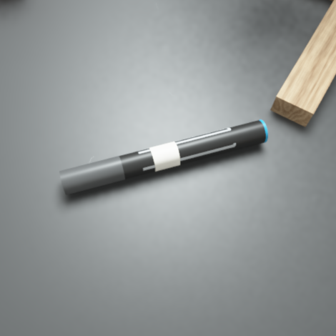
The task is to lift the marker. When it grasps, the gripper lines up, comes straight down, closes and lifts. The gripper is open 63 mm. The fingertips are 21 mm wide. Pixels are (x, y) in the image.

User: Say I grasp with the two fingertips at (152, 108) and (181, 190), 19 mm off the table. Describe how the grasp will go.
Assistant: The fingers miss it, and close on air.
